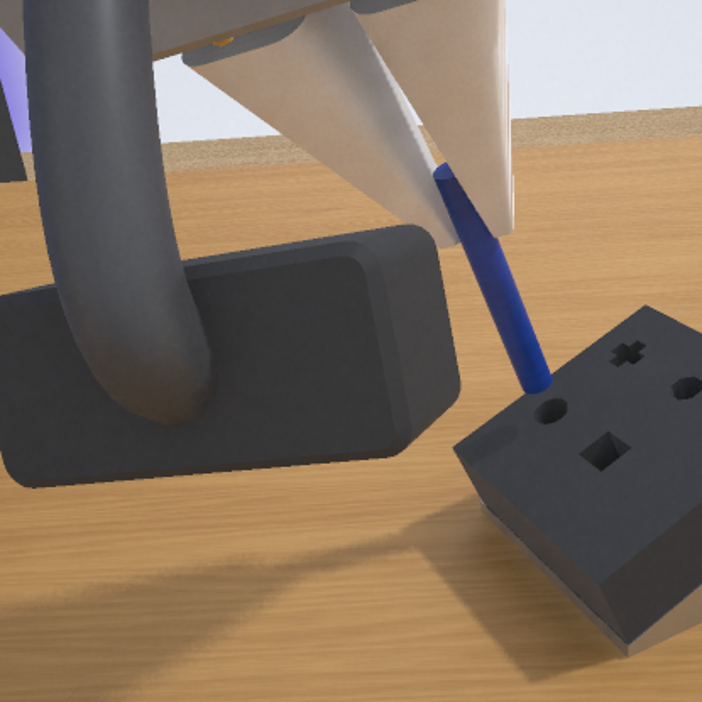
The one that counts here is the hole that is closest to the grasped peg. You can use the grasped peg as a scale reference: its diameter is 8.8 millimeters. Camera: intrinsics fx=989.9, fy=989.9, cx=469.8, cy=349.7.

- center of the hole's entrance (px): x=551, y=411
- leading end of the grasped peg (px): x=537, y=382
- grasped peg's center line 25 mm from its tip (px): x=508, y=312
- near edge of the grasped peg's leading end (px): x=541, y=392
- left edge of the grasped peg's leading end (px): x=522, y=389
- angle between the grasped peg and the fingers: 13.8°
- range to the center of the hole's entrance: 27.7 cm
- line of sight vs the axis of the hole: 51.4°
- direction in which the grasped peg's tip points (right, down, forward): [0.33, 0.74, 0.58]
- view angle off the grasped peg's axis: 51.2°
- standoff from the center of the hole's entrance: 1.09 cm
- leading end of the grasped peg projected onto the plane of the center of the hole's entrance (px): x=550, y=411
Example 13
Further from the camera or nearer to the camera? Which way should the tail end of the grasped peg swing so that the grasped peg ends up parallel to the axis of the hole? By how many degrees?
2.1° further
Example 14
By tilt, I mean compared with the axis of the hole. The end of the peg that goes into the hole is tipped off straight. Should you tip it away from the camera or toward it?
toward
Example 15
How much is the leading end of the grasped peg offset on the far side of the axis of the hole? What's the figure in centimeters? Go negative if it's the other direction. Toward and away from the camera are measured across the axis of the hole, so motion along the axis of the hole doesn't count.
0.01
